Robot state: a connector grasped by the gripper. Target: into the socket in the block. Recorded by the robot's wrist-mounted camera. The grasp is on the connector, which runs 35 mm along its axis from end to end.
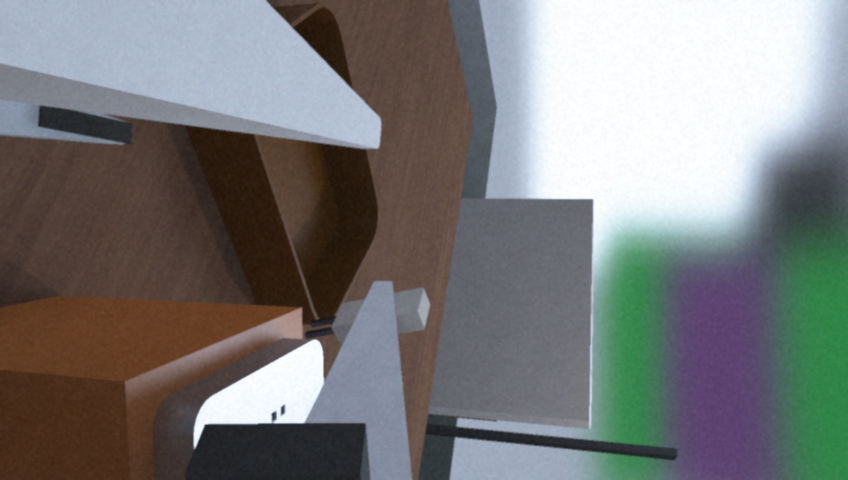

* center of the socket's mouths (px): (278, 413)

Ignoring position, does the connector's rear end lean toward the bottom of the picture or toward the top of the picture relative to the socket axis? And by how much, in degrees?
12 degrees up

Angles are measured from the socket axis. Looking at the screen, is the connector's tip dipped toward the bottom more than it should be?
Yes

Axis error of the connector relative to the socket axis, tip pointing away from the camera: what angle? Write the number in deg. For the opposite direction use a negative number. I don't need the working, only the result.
4

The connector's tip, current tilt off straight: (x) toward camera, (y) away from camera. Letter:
y
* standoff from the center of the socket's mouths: 8 mm

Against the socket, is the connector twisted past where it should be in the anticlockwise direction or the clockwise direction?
anticlockwise
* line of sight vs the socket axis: 62 degrees
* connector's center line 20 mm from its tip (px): (373, 317)
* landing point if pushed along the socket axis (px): (285, 328)
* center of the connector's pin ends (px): (309, 329)
